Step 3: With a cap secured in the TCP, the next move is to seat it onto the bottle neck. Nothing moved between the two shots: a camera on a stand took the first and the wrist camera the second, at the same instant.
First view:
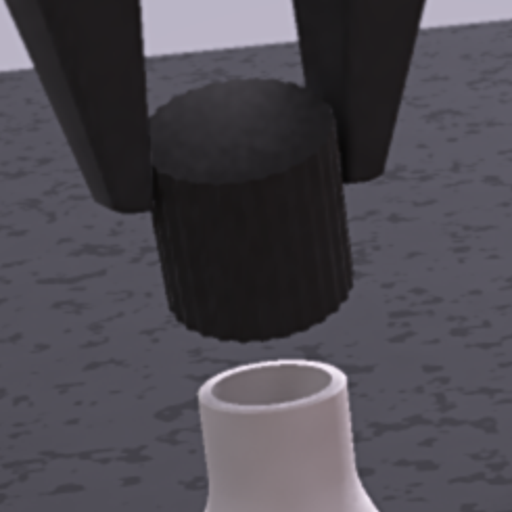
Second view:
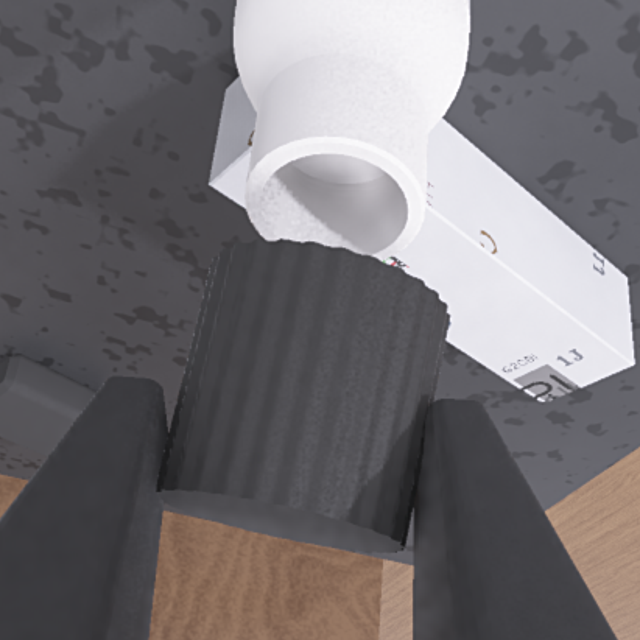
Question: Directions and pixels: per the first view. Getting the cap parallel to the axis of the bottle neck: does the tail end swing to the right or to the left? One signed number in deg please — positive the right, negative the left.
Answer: 2

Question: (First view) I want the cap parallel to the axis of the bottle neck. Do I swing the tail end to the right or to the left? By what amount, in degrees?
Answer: 2 degrees right

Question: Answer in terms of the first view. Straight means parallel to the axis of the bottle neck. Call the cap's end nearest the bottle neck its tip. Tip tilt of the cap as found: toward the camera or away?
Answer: As found, the tip is tilted 18° away from the camera.
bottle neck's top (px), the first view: (271, 384)
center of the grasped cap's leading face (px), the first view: (260, 286)
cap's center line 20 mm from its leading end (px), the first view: (244, 184)
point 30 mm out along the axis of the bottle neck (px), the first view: (251, 211)
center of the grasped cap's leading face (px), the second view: (330, 297)
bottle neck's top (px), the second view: (334, 210)
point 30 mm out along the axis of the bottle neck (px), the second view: (316, 392)
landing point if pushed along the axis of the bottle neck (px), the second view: (339, 201)
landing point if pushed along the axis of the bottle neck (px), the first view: (271, 380)

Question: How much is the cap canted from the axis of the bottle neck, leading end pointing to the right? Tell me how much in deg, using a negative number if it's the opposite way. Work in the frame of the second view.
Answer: 7

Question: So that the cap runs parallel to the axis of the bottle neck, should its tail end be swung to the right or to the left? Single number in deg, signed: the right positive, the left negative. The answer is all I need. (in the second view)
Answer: 7
